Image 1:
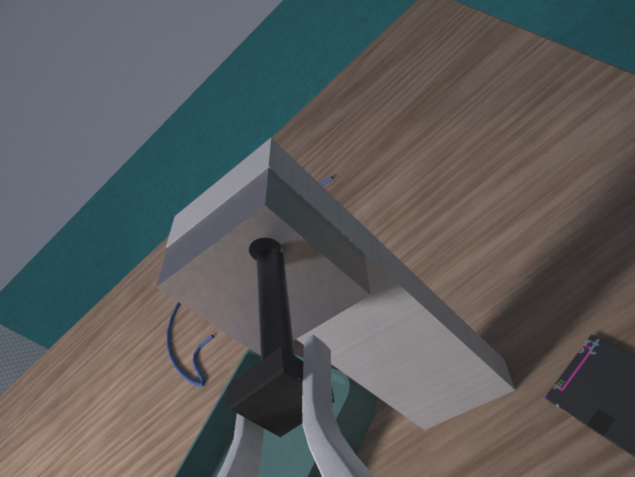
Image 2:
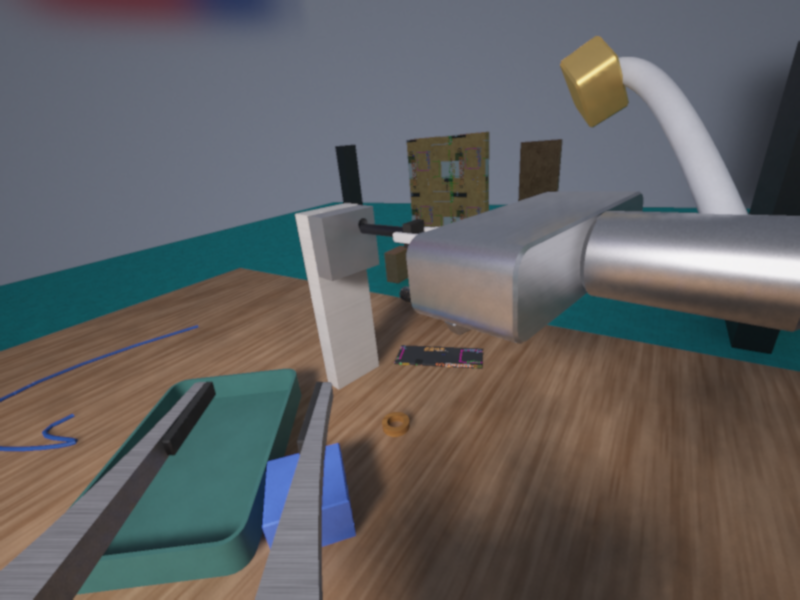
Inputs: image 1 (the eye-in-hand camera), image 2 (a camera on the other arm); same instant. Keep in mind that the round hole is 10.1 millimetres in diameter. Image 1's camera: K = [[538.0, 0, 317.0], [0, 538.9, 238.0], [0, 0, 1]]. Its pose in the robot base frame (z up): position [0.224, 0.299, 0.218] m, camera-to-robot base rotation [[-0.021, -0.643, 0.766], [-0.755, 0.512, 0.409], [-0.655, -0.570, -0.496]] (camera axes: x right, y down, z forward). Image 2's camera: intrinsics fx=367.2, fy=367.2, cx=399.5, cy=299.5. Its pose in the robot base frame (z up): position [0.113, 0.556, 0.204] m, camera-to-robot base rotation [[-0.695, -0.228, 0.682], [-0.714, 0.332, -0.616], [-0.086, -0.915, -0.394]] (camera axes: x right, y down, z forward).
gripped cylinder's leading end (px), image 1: x=270, y=259
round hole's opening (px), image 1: x=265, y=250
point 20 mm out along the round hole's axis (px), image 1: x=261, y=299
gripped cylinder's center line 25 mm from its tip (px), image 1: x=274, y=316
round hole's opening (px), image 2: x=363, y=224
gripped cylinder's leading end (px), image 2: x=363, y=228
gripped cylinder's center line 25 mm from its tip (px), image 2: x=387, y=230
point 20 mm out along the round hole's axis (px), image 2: x=379, y=226
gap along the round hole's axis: 0.7 mm
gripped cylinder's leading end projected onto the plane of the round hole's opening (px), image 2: x=362, y=228
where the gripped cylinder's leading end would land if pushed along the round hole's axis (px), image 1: x=270, y=257

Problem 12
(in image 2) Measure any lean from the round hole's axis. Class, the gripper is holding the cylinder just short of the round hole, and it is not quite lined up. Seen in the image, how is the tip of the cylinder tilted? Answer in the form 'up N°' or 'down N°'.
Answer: down 2°

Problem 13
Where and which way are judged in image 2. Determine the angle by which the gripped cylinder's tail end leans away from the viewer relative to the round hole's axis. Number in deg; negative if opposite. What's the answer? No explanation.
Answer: 7

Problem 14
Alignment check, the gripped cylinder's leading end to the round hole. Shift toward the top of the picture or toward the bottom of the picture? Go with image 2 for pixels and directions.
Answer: up

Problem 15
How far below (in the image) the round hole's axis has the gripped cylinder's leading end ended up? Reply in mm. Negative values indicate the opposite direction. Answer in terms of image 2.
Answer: 3.2

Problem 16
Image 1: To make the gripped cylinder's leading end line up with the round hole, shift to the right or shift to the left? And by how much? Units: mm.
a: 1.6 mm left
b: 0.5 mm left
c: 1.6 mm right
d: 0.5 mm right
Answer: a

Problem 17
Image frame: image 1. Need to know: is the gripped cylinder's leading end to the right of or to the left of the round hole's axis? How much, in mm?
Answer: 1.6 mm right
